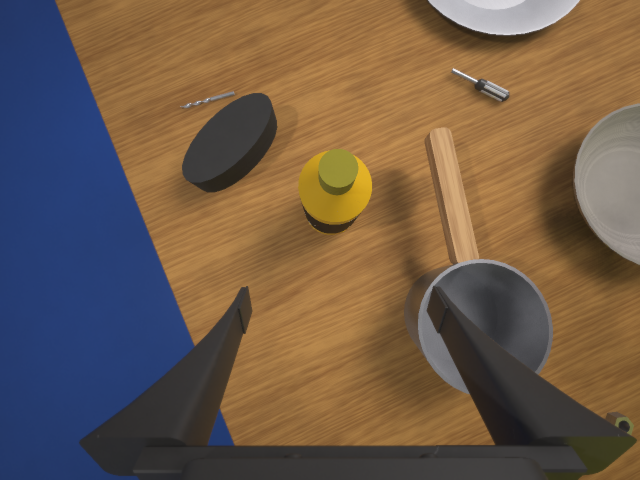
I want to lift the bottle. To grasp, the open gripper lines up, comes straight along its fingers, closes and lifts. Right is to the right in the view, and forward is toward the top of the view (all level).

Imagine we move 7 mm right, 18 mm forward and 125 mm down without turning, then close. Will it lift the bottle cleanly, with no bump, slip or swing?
No.
